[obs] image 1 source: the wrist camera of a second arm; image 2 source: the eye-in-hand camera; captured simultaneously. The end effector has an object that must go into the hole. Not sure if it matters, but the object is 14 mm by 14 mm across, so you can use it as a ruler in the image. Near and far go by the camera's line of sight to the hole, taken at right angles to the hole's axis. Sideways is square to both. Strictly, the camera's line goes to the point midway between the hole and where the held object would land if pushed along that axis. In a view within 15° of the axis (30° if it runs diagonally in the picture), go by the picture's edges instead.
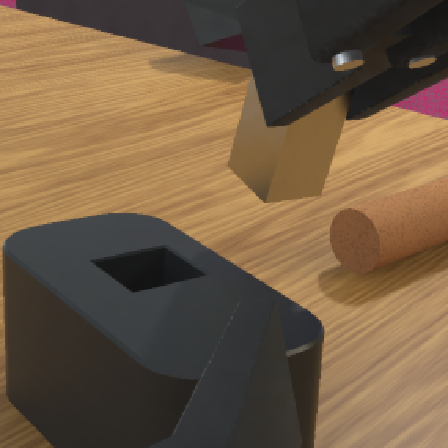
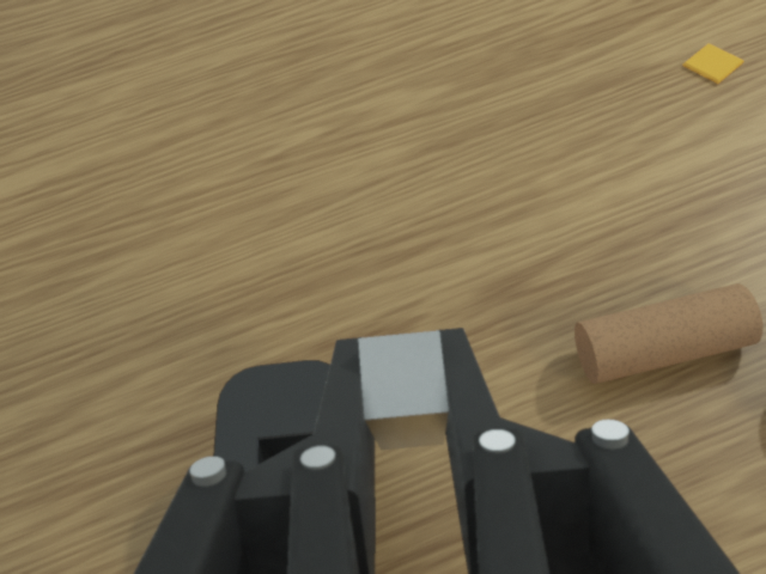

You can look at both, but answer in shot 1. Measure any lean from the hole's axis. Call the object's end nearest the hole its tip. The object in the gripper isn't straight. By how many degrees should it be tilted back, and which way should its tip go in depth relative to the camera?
10.8°, tip toward the camera
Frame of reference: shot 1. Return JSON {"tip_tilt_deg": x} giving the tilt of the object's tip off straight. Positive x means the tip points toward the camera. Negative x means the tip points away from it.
{"tip_tilt_deg": -10.8}
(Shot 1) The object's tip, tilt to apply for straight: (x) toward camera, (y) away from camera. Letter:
x
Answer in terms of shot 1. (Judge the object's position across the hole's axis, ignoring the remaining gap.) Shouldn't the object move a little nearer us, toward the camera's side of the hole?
Yes
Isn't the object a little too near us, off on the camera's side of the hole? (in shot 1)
No
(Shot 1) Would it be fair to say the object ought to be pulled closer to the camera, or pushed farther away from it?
pulled
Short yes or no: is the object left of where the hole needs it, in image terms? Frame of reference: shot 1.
No
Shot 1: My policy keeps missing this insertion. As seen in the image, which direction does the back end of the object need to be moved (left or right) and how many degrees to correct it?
Left, 10.1 degrees
